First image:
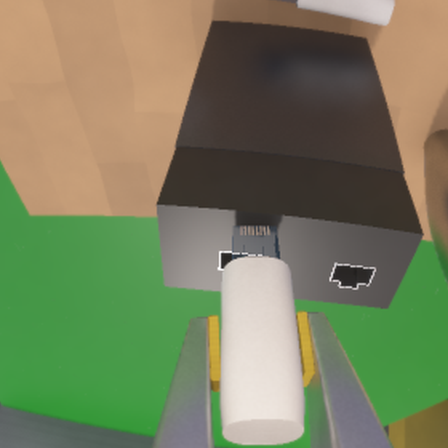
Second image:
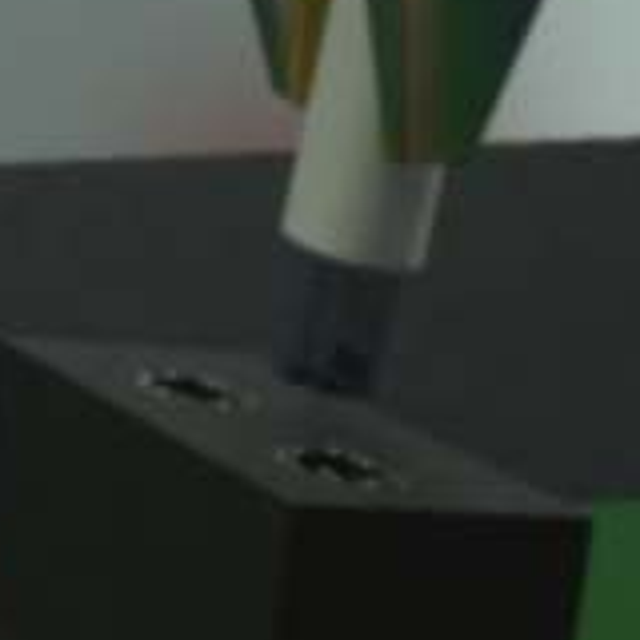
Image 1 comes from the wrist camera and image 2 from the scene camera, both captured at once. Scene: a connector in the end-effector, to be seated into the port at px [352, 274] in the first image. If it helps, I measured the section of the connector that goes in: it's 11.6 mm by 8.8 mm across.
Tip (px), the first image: [254, 234]
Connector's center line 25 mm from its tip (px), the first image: [258, 306]
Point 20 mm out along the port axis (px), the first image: [358, 328]
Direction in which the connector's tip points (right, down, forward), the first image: [0.01, -0.79, 0.61]
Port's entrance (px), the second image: [343, 466]
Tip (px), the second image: [321, 382]
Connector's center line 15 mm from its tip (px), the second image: [350, 251]
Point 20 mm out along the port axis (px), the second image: [373, 269]
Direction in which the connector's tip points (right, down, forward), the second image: [-0.20, 0.98, 0.09]
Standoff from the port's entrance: 2 mm
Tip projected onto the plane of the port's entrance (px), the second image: [318, 402]
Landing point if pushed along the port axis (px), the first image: [254, 228]
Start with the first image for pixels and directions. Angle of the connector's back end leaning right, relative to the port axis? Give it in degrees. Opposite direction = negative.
+5
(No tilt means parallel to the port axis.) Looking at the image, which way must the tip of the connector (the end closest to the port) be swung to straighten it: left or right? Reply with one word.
right
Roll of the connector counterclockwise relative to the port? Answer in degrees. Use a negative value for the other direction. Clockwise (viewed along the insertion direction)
+2
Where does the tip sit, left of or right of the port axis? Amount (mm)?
28 mm left
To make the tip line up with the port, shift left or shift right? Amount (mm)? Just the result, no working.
28 mm right
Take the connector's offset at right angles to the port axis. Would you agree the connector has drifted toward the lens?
Yes
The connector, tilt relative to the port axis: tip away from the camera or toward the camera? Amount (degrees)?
0 degrees
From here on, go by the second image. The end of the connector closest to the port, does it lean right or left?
It leans left.
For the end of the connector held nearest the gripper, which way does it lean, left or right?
right
